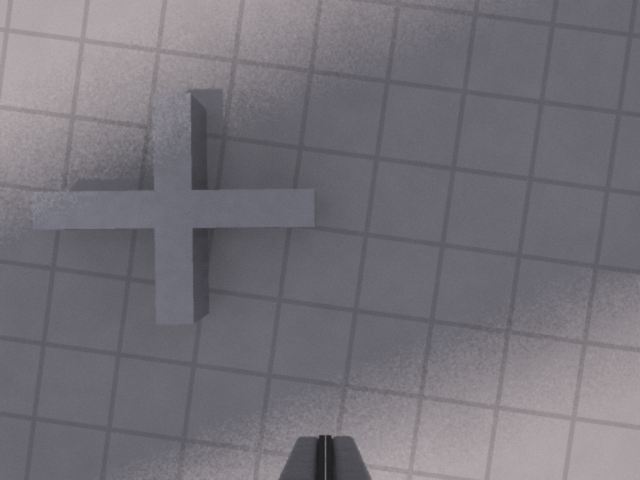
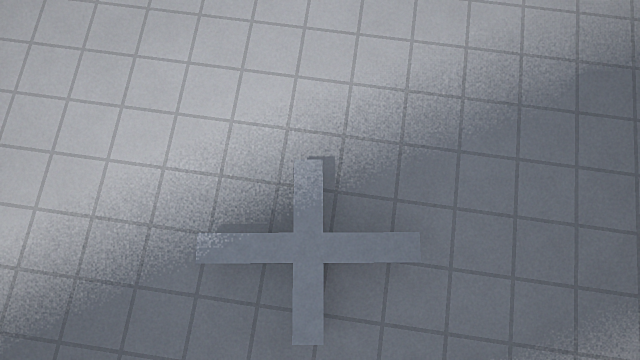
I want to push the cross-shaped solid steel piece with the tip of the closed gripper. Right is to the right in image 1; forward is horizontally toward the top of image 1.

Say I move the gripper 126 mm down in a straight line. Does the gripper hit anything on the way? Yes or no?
Yes
